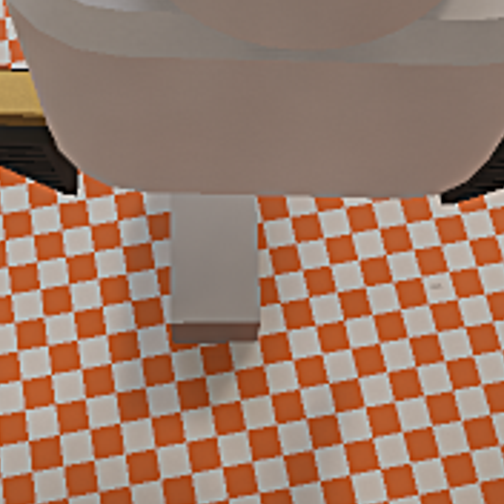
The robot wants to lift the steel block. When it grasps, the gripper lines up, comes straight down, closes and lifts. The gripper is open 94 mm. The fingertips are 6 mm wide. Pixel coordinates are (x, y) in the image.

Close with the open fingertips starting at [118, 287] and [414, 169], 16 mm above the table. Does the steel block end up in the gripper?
Yes.
